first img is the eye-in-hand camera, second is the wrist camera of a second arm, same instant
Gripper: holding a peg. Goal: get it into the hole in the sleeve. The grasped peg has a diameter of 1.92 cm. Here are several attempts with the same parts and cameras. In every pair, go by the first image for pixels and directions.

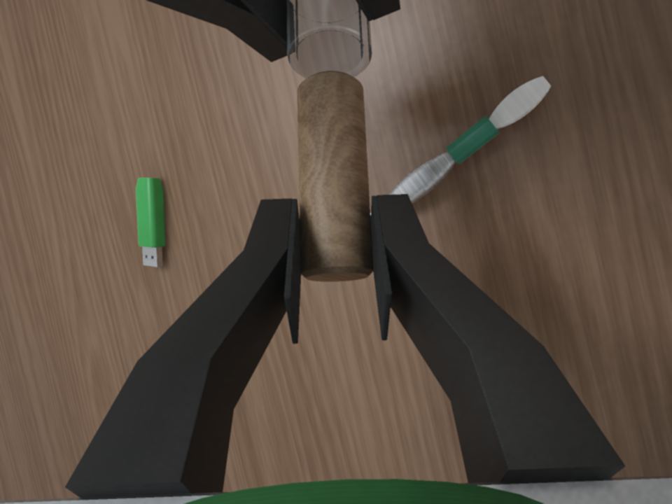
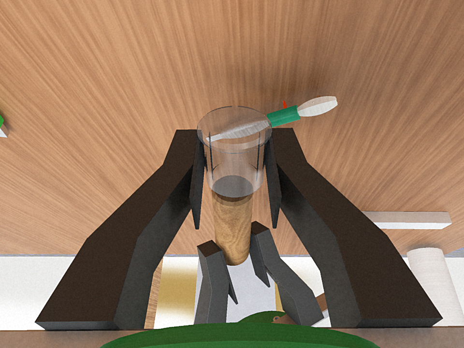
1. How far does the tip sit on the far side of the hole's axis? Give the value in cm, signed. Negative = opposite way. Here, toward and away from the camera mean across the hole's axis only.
0.2
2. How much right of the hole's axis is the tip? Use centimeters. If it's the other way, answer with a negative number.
0.0
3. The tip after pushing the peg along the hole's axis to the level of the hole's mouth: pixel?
[329, 62]
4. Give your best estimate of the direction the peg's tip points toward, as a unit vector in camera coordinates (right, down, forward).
[-0.04, -0.98, 0.20]

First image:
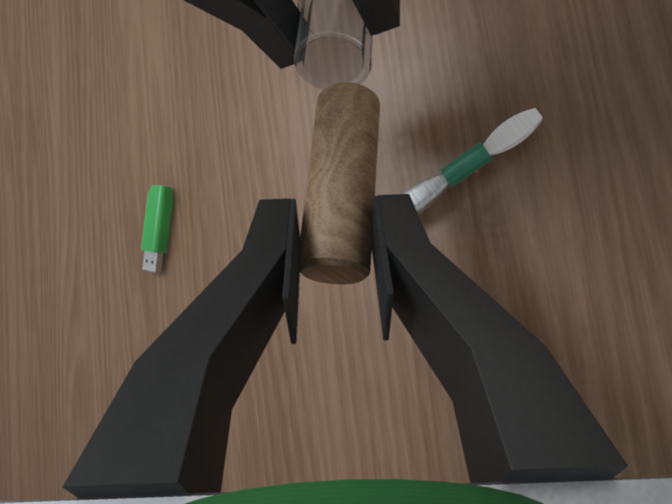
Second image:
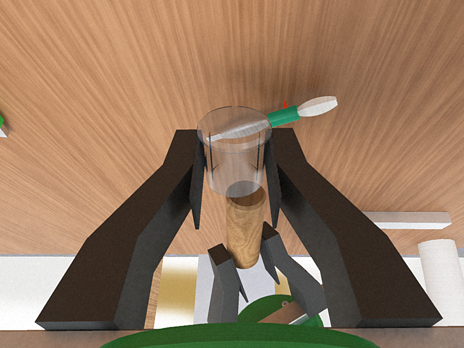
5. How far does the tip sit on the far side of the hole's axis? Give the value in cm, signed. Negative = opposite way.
0.0
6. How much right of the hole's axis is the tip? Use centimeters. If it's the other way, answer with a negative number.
0.6
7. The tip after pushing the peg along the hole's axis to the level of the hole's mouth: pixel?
[351, 67]
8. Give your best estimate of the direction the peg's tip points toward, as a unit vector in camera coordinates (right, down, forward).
[0.08, -0.93, 0.35]
